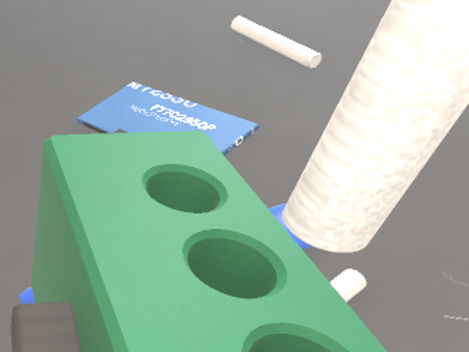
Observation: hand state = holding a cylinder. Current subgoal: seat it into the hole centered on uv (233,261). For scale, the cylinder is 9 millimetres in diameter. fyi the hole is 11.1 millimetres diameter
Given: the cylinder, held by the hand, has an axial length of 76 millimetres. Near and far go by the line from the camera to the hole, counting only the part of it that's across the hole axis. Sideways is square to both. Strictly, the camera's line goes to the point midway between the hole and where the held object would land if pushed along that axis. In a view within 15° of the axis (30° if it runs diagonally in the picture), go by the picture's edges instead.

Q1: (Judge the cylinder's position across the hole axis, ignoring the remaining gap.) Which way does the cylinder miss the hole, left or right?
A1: right
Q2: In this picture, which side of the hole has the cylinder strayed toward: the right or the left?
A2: It has strayed toward the right.
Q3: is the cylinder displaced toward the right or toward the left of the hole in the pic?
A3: toward the right
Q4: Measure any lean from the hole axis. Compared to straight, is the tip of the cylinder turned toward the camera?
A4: No
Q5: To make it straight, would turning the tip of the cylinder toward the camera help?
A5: Yes
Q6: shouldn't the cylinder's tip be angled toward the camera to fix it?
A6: yes
